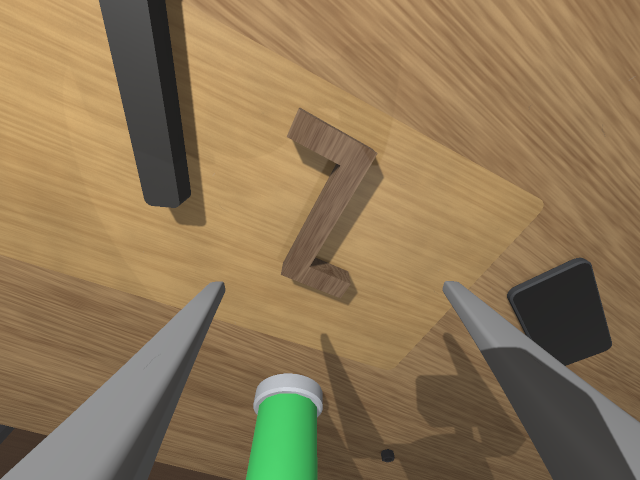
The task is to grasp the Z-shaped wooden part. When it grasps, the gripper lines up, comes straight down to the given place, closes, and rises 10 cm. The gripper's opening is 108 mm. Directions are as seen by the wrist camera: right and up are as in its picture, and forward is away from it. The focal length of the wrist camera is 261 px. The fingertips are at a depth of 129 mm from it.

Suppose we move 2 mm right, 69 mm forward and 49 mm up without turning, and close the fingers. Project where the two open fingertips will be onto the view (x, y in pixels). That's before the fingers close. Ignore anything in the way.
(261, 205) and (403, 205)

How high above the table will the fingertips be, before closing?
23 mm

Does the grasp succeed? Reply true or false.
false
